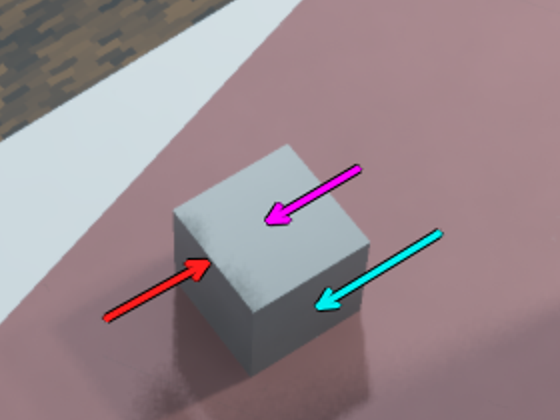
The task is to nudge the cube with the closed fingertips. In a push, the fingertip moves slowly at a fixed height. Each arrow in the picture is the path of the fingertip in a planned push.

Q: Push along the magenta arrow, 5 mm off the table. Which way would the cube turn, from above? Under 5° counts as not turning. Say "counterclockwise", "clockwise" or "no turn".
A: counterclockwise
